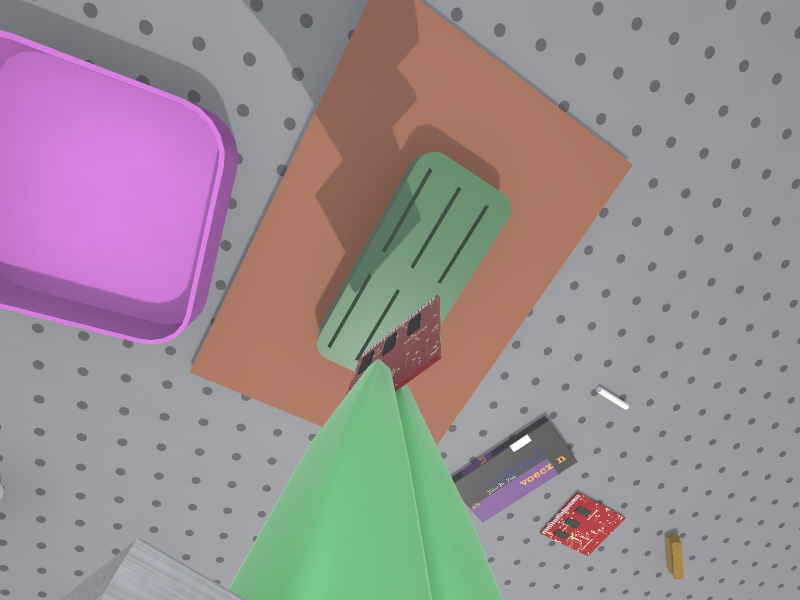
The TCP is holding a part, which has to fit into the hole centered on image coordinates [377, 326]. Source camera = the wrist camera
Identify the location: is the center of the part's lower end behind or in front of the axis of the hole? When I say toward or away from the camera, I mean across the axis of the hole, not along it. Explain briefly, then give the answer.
Leading end at [398, 326], hole at [377, 326]
Gap along the axis ≈ 39.3 mm
Pushed straight in, it lands at [390, 301]
Its miss has a component of 21.0 px toward the viewer
Scale that way ≈ 1.66 px/mm
Offset = 21.0 / 1.66 = 12.7 mm
Answer: in front
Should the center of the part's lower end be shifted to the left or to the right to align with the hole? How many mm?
10.8 mm left
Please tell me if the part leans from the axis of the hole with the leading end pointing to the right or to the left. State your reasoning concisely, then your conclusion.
Leading end at [398, 326]
30 mm back along its center line: [392, 357]
If it were straight, that would be at [408, 354]
The difference has a component of 15.9 px to the left
At about 2.52 px/mm, that's 15.9 / 2.52 = 6.3 mm
Its rear end leans asin(6.3 / 30) = 12° that way, so its leading end points to the right
Answer: right
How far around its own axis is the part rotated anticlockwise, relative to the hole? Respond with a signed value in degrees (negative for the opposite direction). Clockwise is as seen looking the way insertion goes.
-17
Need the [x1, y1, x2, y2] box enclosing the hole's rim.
[354, 289, 400, 361]
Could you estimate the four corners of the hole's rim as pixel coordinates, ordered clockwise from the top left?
[396, 289], [400, 290], [358, 361], [354, 359]
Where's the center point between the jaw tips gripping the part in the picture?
[388, 374]
